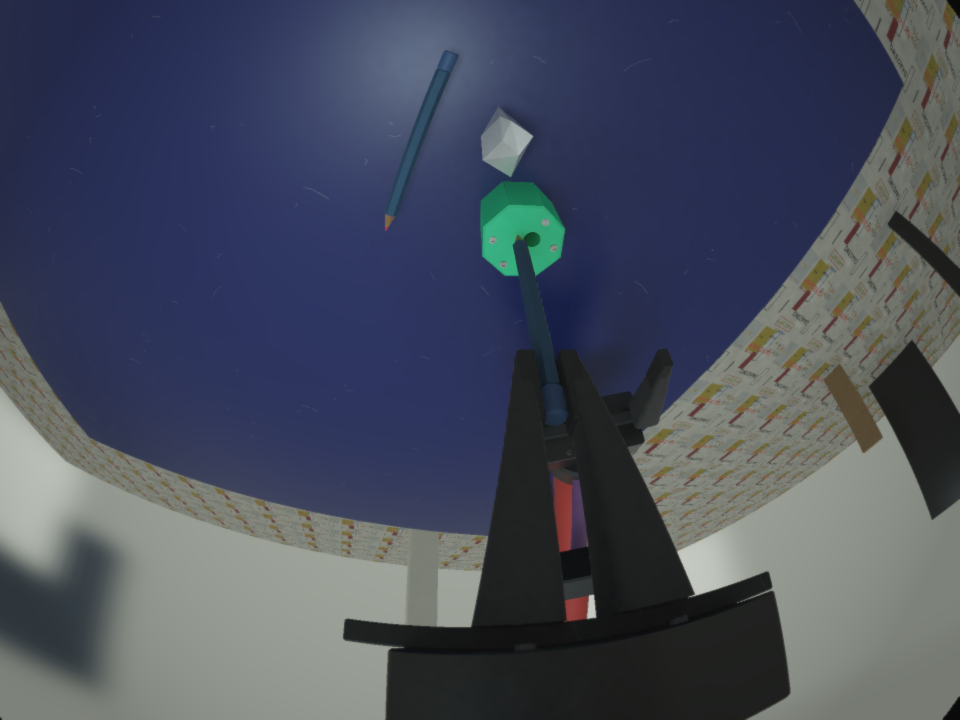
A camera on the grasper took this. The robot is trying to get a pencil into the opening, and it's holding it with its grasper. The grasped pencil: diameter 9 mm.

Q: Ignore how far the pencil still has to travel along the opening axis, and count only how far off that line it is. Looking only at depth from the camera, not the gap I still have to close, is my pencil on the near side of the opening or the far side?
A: It's on the near side.

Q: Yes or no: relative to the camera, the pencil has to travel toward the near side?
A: No

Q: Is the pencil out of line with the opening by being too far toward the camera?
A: Yes

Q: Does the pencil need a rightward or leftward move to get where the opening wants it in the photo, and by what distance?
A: Rightward, 7.5 mm

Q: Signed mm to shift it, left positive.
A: -7.5 mm
